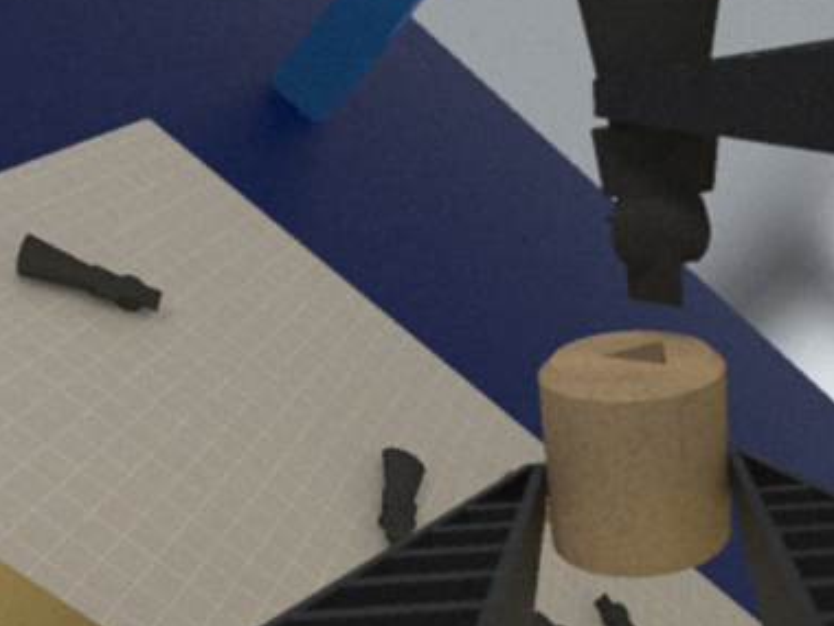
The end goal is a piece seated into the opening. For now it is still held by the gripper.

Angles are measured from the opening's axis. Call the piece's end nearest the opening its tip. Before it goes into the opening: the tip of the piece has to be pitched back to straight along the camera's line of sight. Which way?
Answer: Toward the lens
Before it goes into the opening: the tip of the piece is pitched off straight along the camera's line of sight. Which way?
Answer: Away from the lens
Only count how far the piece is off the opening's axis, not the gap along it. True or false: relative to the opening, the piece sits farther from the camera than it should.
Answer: True
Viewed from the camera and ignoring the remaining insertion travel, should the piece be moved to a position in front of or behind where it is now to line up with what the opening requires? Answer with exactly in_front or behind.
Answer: in_front
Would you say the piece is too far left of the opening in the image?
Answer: No
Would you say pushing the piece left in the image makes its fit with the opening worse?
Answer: No
